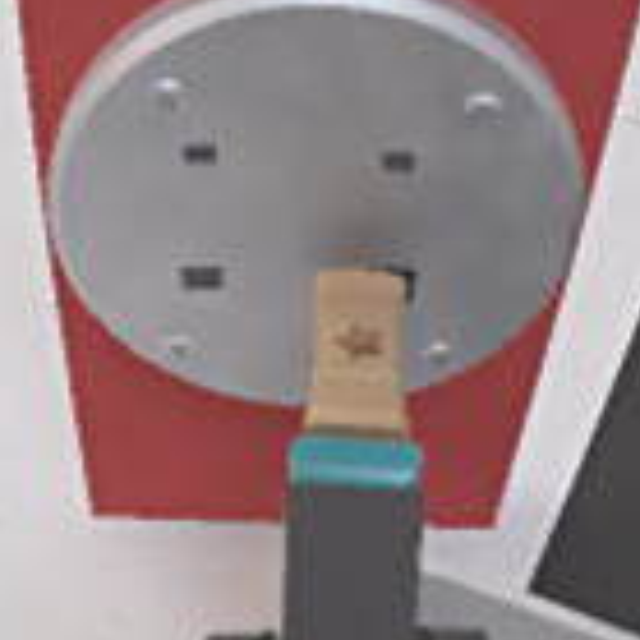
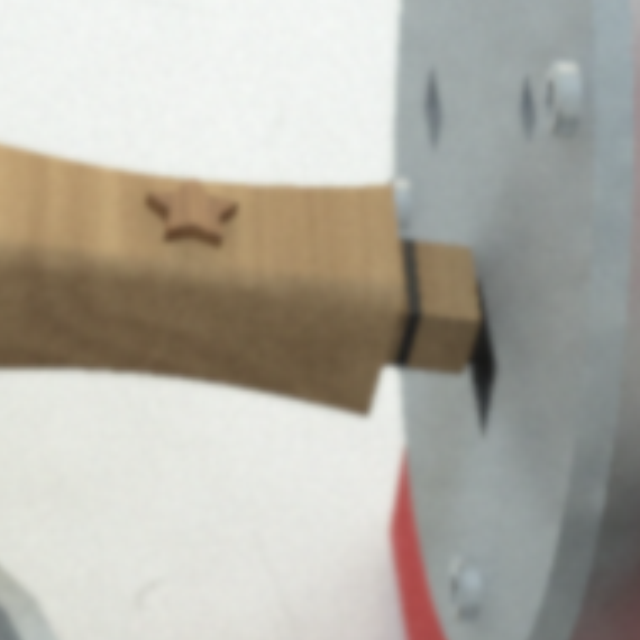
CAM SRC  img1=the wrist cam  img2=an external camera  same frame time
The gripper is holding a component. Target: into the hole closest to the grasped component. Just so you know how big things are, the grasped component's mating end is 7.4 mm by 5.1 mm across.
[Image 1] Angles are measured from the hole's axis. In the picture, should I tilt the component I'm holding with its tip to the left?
Yes
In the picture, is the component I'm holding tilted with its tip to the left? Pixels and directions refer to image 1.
No
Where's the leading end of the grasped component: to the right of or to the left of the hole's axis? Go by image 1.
Left
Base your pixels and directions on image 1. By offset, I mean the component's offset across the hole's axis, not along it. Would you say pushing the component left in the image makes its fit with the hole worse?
Yes
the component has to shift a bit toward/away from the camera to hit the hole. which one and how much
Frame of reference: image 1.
away, 1.5 mm
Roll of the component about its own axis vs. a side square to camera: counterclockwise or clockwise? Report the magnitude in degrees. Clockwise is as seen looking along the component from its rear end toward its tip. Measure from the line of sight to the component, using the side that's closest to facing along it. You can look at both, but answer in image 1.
Hard to tell from this view: somewhere between 11° clockwise and 17° counterclockwise. I'd look again from closer, or from another side.
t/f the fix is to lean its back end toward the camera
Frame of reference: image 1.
false
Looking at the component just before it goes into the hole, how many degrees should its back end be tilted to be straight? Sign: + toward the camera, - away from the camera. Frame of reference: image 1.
-5°
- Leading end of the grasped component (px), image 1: (359, 281)
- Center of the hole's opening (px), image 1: (382, 285)
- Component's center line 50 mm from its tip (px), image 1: (349, 562)
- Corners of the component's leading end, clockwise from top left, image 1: (334, 265), (387, 269), (384, 298), (331, 294)
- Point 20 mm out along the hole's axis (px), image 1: (389, 390)
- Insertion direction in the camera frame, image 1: [0.00, -0.78, 0.63]
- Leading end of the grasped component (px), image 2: (468, 310)
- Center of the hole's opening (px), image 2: (481, 357)
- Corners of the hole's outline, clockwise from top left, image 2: (478, 280), (496, 368), (483, 434), (466, 346)
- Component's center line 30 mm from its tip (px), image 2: (29, 261)
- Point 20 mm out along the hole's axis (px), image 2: (185, 354)
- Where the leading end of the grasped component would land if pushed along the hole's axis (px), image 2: (476, 310)
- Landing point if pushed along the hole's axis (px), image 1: (359, 279)
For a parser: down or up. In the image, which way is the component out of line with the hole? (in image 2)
up
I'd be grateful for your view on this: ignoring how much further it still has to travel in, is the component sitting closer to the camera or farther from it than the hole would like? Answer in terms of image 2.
farther
